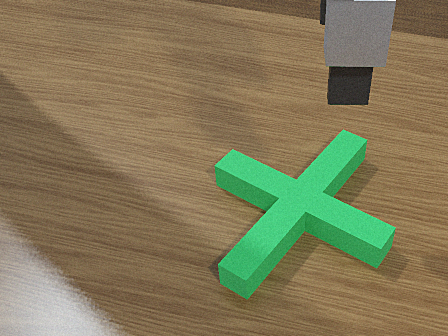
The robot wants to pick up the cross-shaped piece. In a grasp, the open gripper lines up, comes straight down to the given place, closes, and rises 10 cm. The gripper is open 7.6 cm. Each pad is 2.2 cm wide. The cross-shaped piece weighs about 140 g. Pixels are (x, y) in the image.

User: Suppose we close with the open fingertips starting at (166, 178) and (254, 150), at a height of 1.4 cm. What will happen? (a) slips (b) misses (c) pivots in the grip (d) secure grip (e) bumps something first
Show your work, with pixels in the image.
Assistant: Way in: clear.
The fingers overlap it by 0.8 cm from their tips.
They meet a corner or a slope.
That's too steep for friction to hold.
Answer: a
